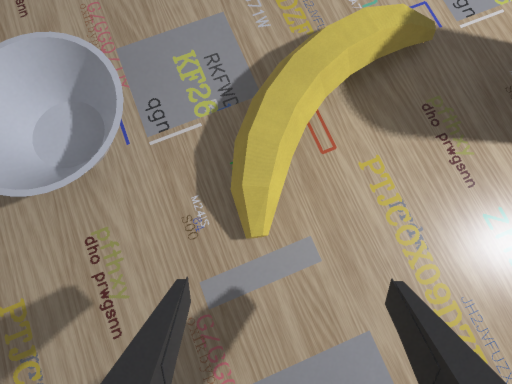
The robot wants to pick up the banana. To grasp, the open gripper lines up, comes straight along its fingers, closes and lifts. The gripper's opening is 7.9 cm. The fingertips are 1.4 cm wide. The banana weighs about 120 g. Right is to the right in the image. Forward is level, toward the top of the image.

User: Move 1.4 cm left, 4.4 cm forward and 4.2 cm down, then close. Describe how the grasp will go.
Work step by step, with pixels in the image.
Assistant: Open fingertips: (183, 201) and (324, 202)
Their height above the table: 1.3 cm
Way in: clear.
The fingers overlap it by 0.8 cm from their tips.
They meet a corner or a slope.
That's too steep for friction to hold.
Answer: It slips out of the fingers as they lift.

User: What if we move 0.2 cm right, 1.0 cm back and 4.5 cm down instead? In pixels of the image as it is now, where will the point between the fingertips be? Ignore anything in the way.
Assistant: (283, 304)

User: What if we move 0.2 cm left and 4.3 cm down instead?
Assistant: (277, 284)

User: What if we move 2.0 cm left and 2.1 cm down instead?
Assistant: (240, 287)
